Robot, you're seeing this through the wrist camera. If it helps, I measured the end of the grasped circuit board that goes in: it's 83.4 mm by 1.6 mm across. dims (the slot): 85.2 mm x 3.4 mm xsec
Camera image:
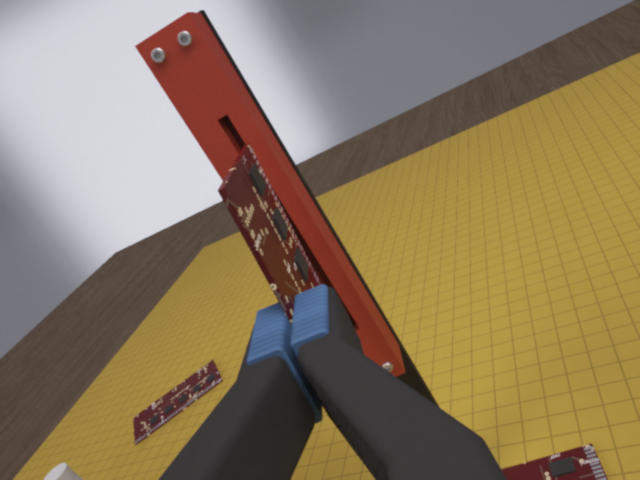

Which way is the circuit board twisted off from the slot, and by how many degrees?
Clockwise, 5°

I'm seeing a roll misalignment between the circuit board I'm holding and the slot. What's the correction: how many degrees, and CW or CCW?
5° CCW

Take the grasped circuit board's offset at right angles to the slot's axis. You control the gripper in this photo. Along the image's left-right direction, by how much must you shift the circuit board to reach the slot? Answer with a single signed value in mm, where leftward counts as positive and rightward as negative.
+4.8 mm

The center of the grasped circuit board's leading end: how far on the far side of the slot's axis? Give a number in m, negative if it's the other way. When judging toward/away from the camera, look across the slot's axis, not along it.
0.0071
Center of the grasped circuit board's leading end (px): (306, 261)
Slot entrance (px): (294, 232)
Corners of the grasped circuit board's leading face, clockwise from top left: (247, 150), (252, 148), (358, 356), (353, 357)
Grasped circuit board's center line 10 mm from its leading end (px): (306, 275)
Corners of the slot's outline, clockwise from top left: (217, 120), (227, 115), (359, 328), (351, 332)
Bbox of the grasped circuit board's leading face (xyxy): [247, 148, 358, 357]
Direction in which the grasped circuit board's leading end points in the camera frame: [0.00, -0.38, 0.93]
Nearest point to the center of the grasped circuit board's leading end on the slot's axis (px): (293, 239)
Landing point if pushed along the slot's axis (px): (307, 254)
